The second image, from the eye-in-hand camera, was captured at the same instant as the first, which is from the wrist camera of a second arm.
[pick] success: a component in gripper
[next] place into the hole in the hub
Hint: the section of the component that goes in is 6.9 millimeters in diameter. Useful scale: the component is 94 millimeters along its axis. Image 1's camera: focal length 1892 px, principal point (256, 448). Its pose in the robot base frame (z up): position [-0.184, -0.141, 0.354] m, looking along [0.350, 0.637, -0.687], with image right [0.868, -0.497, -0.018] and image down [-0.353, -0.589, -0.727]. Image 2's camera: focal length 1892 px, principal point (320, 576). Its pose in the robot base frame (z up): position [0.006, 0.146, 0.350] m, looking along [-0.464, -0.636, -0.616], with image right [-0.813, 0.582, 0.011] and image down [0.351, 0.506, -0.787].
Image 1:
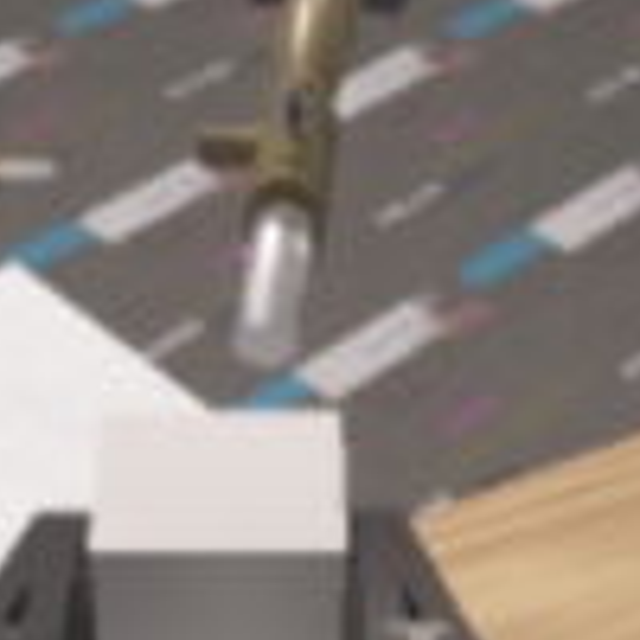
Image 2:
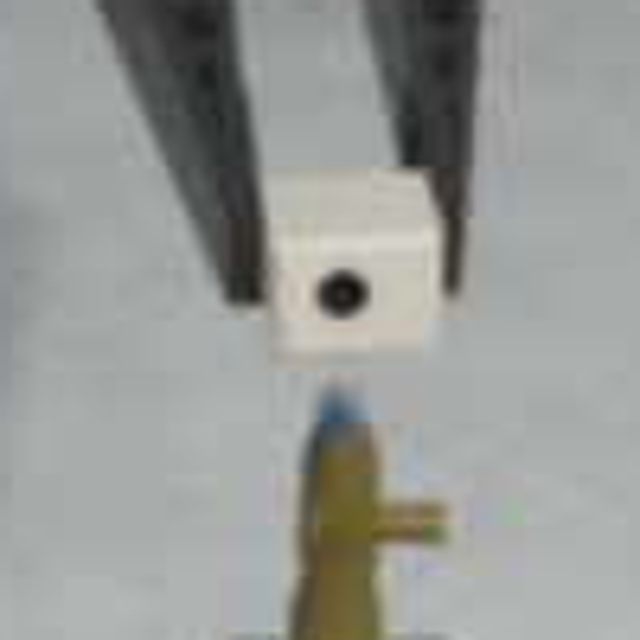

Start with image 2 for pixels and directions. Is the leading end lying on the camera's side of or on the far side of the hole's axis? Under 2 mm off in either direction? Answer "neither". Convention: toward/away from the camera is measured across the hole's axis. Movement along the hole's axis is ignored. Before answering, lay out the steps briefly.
Image 2: leading end at (343, 404), hole at (342, 294)
Image 1: leading end at (265, 345), hole at (242, 463)
Let g be the gap along the axis, d the offset away from image 2's camera, and s the offset to the right in image 2
s ≈ -2.8 mm
In image 2 it looks 12.9 mm out along the axis: 0.5 g + 0.86 d + 0.01 s = 12.9
In image 1 it looks 12.3 mm out along the axis: 0.69 g - 0.71 d + 0.12 s = 12.3
Solving: g = 21.1 mm, d = 2.7 mm
Final answer: far side
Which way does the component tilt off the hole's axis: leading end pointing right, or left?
right
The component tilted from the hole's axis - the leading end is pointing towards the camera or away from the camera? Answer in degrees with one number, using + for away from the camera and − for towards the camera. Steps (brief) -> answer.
If it were straight, the component would be seen about 33° from end-on
It's seen about 25° from end-on
Its tail end leans 33 - 25 = 8° towards the camera, so its leading end points away from the camera
Final answer: 8
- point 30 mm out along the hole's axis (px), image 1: (243, 268)
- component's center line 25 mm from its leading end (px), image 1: (291, 181)
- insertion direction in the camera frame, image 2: [-0.10, -0.61, 0.78]
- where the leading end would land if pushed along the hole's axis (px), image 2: (325, 317)
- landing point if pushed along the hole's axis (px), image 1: (266, 487)
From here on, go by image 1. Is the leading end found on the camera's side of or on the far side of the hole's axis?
far side
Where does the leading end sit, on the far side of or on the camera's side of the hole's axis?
far side
